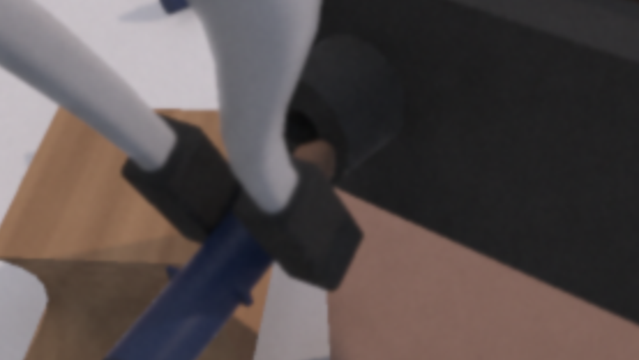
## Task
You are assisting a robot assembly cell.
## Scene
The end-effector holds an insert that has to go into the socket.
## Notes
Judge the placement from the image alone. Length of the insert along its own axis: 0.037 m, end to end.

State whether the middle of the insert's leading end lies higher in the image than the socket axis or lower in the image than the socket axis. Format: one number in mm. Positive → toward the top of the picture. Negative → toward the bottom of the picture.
-3.5

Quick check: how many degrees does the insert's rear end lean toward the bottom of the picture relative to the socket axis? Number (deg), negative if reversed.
+11

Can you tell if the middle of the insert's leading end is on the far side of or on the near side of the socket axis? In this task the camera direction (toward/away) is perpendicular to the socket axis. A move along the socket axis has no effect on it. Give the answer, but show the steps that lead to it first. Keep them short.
Tip at [325, 150], socket at [299, 131]
Gap along the axis ≈ 0.3 mm
Pushed straight in, it lands at [326, 149]
Its miss has a component of 11.8 px to the near side
Scale that way ≈ 5.38 px/mm
Offset = 11.8 / 5.38 = 2.2 mm
=> near side

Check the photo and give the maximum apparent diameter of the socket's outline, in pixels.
48 px

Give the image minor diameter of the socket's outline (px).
29 px

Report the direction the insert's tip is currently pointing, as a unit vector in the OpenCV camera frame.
[0.50, -0.68, 0.53]

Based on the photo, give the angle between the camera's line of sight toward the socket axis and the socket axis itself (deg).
52 degrees

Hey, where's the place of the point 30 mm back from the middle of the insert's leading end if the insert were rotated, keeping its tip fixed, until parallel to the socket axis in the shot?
[136, 291]

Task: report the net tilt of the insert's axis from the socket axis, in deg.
11 degrees
